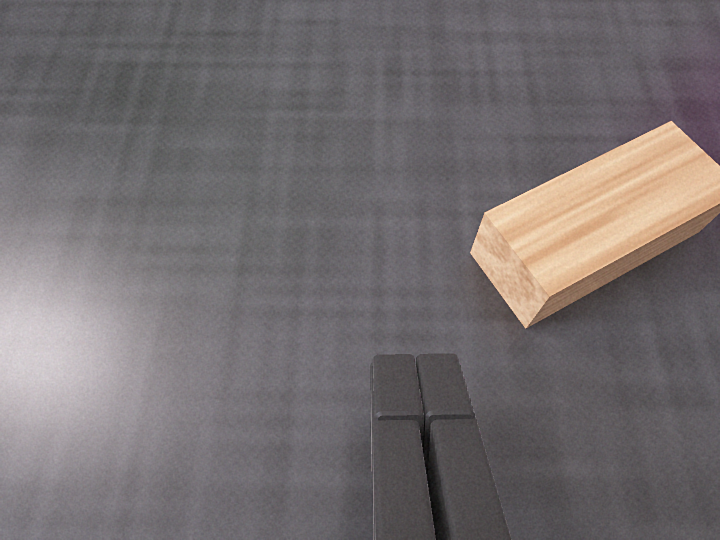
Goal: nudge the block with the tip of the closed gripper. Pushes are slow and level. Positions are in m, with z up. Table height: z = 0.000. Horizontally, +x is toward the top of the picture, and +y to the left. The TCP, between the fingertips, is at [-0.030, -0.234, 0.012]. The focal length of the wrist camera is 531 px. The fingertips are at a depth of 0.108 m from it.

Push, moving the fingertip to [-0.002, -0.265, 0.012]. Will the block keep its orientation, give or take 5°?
Yes
